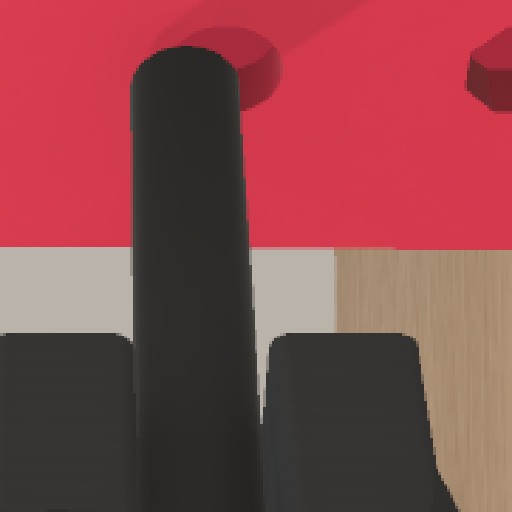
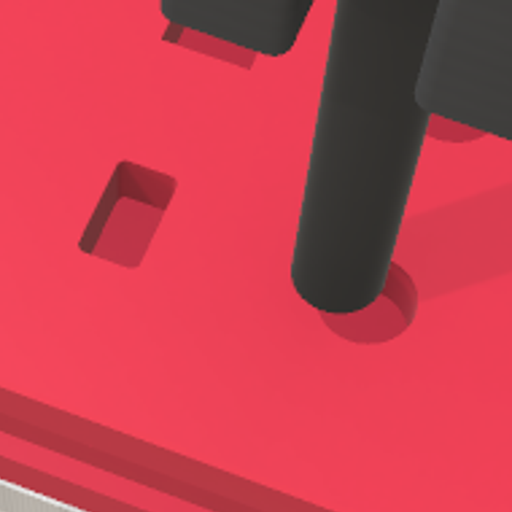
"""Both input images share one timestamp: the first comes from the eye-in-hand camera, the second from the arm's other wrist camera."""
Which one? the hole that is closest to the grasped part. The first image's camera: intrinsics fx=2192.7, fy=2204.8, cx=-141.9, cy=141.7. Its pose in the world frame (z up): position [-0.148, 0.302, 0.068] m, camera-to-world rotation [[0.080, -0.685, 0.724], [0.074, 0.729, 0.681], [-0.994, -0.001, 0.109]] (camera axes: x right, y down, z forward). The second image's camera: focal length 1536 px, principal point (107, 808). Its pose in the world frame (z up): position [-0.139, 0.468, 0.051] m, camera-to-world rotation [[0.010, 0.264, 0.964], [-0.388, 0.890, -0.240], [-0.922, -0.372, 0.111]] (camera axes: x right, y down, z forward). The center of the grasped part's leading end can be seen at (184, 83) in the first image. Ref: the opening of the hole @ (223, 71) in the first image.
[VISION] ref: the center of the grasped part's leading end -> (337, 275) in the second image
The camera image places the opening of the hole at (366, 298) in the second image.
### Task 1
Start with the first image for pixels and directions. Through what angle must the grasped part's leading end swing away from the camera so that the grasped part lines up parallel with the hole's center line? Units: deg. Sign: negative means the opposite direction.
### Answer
-1

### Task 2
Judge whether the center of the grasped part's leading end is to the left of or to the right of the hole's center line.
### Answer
Left
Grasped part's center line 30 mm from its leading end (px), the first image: (197, 441)
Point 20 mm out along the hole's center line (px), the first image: (237, 296)
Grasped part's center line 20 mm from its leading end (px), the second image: (381, 77)
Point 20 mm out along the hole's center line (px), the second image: (415, 111)
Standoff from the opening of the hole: 1 mm
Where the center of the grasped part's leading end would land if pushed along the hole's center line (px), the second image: (335, 286)
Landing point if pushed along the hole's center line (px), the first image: (184, 69)
